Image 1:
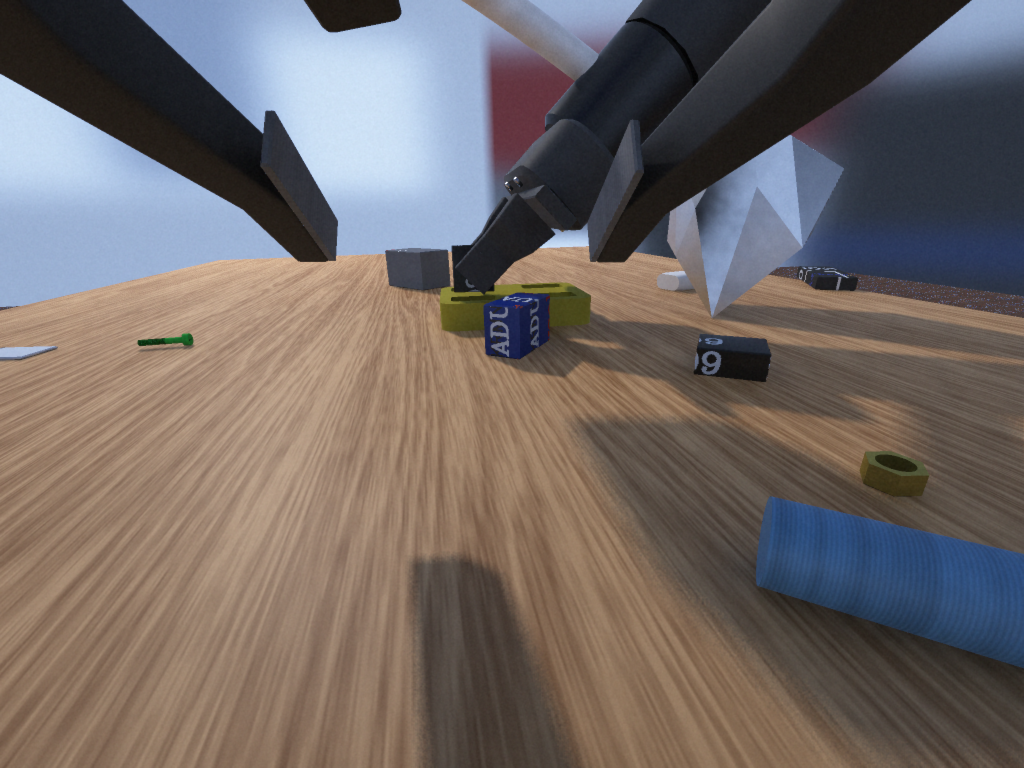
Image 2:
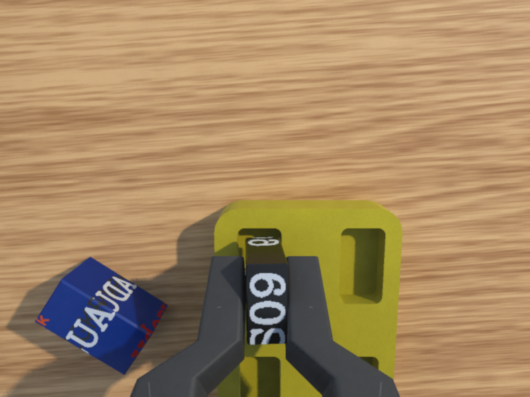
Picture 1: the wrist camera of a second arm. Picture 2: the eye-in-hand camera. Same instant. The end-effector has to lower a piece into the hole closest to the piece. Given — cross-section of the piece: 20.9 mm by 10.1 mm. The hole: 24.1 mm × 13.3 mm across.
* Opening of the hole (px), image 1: [474, 298]
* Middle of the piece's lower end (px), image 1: [474, 291]
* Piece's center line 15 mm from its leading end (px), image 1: [472, 261]
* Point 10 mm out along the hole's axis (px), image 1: [473, 278]
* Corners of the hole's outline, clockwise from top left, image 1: [451, 297], [496, 295], [498, 299], [451, 301]
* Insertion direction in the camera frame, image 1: [0.02, 0.93, 0.36]
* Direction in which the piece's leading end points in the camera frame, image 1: [0.02, 0.95, 0.31]
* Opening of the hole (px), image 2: [259, 266]
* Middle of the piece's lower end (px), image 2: [262, 271]
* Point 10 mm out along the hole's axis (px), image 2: [259, 278]
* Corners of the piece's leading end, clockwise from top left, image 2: [245, 237], [279, 236], [279, 303], [245, 304]
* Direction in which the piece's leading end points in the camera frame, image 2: [-0.06, -0.19, 0.98]
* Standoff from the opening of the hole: 3.6 mm
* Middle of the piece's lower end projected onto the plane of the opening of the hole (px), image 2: [262, 267]
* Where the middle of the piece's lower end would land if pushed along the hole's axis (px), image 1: [474, 297]
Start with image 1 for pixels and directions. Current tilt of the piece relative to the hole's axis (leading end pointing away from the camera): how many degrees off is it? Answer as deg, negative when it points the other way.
-3
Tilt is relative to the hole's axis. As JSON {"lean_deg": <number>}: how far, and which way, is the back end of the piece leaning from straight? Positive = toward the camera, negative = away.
{"lean_deg": -3}
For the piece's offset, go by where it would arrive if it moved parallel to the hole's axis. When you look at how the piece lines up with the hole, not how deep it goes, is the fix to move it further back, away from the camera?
No
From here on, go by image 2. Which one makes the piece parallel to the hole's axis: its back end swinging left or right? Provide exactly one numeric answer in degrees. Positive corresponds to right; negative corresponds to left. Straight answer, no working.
-3
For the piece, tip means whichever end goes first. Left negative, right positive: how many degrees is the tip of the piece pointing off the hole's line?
-3°
